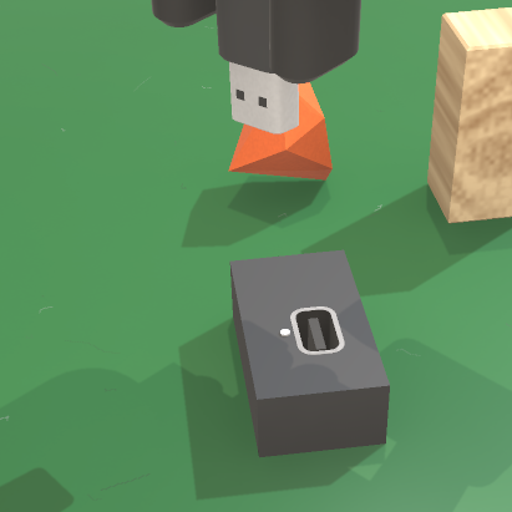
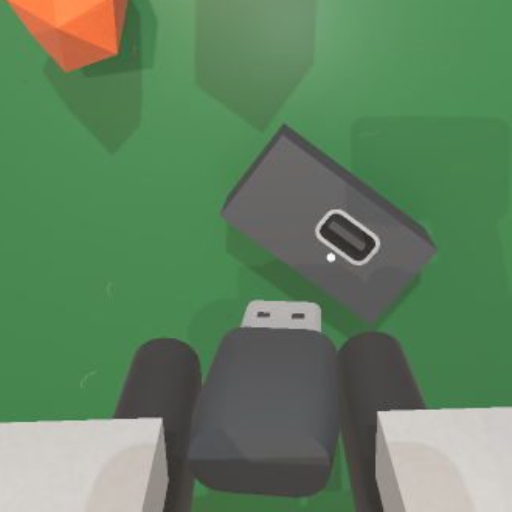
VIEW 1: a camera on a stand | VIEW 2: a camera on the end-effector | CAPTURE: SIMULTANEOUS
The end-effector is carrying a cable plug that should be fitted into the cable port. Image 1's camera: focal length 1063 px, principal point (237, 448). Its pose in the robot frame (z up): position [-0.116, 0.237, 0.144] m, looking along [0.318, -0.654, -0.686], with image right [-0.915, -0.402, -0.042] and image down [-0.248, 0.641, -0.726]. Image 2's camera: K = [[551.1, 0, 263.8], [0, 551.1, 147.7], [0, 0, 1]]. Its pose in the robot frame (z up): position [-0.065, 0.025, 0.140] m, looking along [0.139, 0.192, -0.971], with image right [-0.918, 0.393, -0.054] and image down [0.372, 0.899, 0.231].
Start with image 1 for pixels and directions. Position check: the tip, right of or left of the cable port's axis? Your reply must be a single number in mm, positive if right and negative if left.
-9.5
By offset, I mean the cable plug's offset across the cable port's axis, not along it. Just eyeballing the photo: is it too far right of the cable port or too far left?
It's too far left.
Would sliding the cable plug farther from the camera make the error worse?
Yes
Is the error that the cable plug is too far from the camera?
Yes
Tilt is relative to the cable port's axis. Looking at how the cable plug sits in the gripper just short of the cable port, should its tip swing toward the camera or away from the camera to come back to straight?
Its tip should swing 5° away from the camera.
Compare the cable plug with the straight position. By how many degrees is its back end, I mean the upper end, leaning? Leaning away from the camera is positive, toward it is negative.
+5°
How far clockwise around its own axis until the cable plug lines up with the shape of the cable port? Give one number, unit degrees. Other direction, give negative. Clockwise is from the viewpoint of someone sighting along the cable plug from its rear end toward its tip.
38
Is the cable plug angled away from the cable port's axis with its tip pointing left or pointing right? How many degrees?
right, 1°
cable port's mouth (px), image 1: (317, 330)
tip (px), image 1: (265, 121)
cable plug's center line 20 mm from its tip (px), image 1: (261, 7)
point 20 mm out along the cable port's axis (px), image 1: (318, 244)
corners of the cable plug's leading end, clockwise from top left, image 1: (228, 119), (253, 108), (303, 124), (278, 136)
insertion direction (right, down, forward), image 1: [0.04, 0.73, 0.69]
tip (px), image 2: (284, 318)
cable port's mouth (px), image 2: (347, 237)
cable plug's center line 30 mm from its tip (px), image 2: (262, 440)
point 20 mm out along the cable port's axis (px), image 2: (356, 275)
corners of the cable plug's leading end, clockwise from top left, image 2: (246, 299), (321, 301), (321, 337), (247, 334)
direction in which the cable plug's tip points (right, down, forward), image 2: [0.12, -0.18, 0.98]
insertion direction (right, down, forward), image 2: [0.05, -0.23, 0.97]
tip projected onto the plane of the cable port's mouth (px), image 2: (287, 232)
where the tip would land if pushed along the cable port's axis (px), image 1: (269, 298)
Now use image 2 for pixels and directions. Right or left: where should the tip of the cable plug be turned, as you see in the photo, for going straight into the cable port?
left
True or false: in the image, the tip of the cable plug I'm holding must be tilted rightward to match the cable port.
False
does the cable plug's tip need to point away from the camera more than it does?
no
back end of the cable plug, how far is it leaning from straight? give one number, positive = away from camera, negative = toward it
-3°
